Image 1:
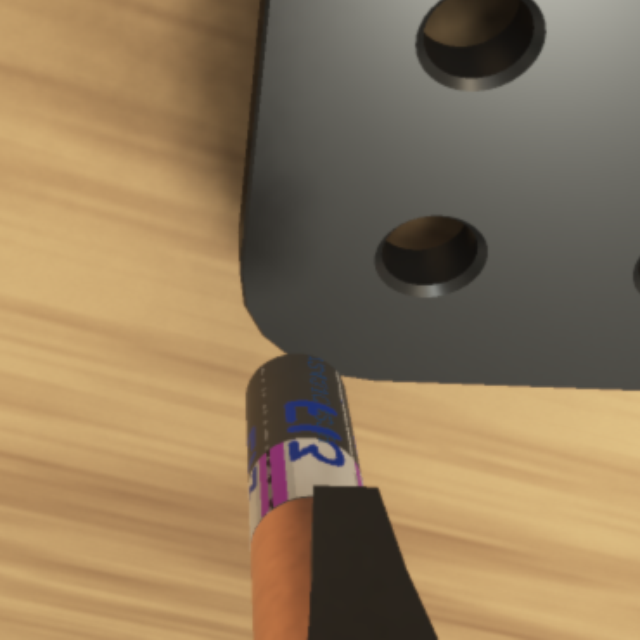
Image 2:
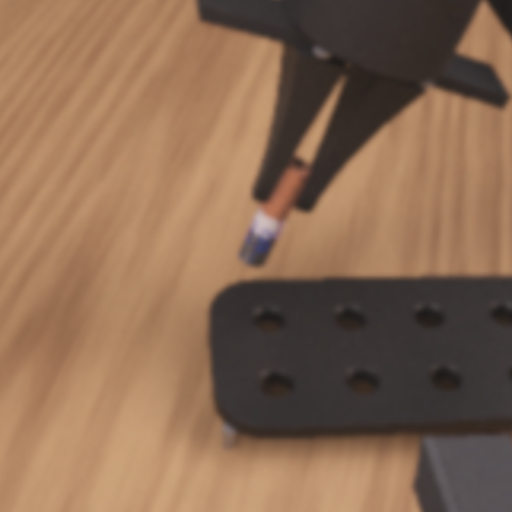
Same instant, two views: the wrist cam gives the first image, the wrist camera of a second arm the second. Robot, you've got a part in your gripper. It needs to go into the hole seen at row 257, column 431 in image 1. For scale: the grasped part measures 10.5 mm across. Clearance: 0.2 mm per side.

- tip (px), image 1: (295, 396)
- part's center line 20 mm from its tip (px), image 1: (310, 531)
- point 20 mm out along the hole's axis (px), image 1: (465, 405)
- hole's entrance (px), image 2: (268, 319)
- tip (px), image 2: (251, 258)
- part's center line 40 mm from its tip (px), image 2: (293, 172)
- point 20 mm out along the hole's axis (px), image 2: (272, 278)
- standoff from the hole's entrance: 15 mm
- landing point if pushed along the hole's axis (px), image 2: (249, 288)
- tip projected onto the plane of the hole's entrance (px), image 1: (287, 288)

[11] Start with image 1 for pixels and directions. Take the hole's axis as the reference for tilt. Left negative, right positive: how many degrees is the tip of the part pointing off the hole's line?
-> -3°

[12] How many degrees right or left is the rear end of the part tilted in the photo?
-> 3° right.

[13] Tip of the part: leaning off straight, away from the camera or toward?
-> Away

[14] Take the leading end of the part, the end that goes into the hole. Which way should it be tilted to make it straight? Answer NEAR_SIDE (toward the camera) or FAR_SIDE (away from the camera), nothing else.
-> NEAR_SIDE

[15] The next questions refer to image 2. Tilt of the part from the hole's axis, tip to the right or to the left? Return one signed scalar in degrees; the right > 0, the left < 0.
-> -18

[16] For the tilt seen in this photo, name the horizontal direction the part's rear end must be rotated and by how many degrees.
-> Left, 18°
